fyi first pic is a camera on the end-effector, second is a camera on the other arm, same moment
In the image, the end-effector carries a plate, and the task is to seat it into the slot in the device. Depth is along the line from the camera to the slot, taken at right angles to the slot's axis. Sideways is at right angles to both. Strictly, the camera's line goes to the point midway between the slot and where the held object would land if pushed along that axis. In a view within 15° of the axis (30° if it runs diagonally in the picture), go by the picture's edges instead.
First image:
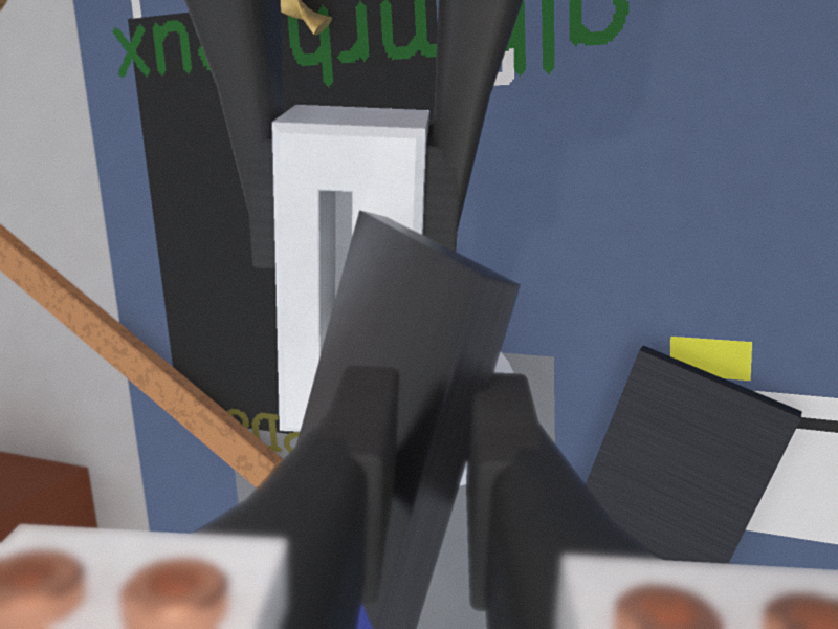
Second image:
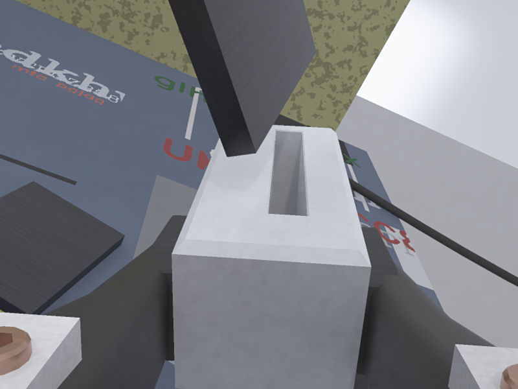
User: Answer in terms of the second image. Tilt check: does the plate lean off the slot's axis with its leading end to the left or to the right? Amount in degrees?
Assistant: 19° right
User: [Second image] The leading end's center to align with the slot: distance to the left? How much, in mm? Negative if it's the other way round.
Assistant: -2.9
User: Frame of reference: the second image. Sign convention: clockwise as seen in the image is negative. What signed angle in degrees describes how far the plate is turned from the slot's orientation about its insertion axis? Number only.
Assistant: -15
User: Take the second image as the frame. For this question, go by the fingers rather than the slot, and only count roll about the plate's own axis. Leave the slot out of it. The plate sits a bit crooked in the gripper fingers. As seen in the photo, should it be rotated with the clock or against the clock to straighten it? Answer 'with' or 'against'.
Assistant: against
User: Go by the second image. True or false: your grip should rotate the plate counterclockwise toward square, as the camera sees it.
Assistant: True
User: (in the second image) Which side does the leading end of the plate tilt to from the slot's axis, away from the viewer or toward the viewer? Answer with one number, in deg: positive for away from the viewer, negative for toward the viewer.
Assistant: 8
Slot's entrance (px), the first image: (335, 307)
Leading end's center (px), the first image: (339, 333)
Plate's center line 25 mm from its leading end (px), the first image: (370, 370)
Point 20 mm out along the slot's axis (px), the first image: (321, 343)
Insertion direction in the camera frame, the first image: [0.04, -0.36, 0.93]
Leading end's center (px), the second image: (279, 96)
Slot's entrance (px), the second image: (288, 164)
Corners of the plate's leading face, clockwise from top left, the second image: (294, 57), (316, 52), (256, 153), (227, 157)
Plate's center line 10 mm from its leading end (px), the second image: (265, 50)
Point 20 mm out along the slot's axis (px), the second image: (294, 71)
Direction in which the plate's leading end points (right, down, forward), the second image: [0.29, 0.83, 0.47]
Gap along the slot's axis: 14.7 mm
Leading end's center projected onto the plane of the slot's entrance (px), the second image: (275, 163)
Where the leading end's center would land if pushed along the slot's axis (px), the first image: (348, 307)
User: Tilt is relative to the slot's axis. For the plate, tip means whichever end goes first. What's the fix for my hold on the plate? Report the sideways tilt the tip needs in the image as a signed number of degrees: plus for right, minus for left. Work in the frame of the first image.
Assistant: 16°
